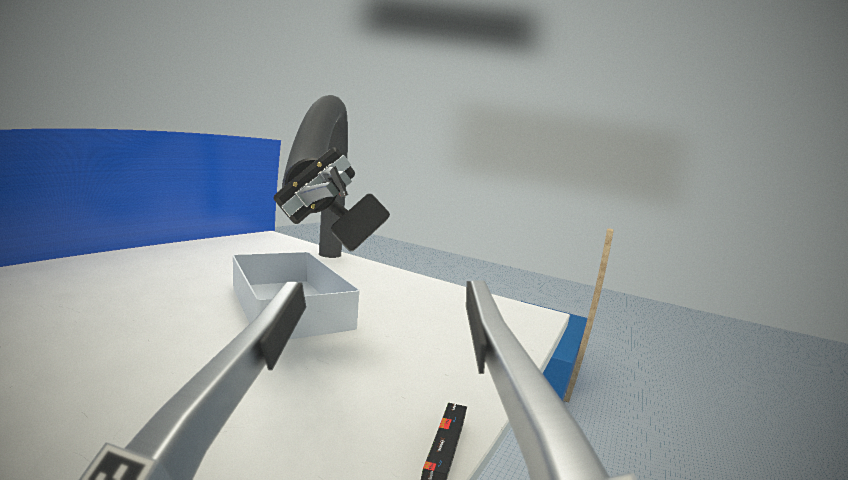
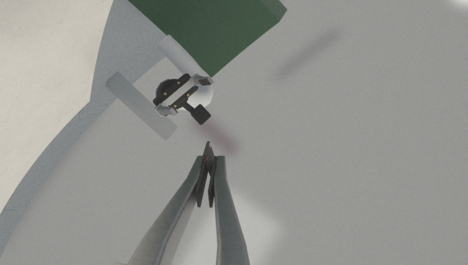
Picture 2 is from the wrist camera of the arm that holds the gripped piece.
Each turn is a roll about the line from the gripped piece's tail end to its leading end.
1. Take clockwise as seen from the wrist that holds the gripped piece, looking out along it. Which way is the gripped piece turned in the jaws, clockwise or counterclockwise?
Counterclockwise
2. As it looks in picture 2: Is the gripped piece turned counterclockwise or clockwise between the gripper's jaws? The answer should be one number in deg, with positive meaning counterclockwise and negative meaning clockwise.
+15
